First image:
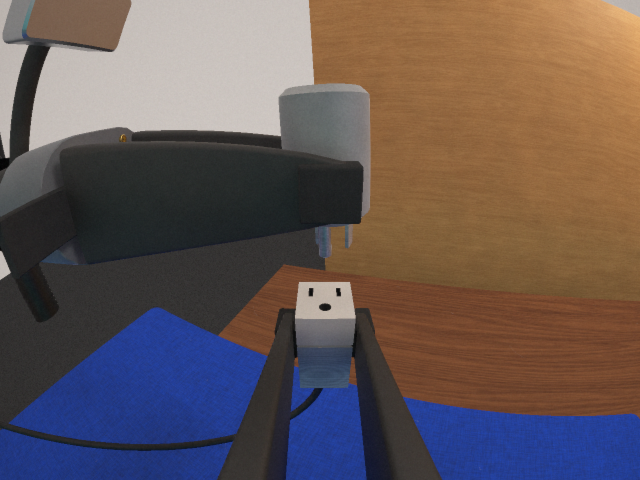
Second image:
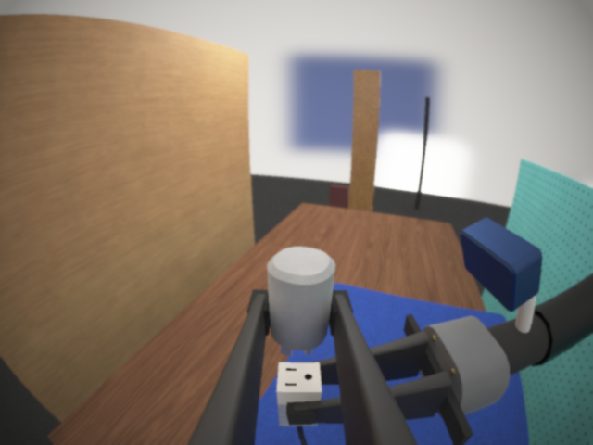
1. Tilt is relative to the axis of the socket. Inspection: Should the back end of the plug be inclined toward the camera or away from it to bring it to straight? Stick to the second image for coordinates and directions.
The back end should be inclined 3° away from the camera.

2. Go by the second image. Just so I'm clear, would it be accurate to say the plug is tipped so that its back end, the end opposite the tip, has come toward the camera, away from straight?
Yes

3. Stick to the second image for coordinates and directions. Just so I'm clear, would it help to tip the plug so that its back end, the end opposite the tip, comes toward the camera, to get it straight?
No

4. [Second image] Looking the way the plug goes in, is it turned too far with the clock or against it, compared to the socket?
With it

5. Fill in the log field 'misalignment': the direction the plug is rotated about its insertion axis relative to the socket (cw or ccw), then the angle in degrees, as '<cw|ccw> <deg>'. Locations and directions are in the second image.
cw 21

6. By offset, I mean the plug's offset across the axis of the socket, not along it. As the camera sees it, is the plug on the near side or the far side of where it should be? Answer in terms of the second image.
the far side

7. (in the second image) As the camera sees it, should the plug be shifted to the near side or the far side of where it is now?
the near side

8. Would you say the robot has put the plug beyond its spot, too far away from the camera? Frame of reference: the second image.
Yes
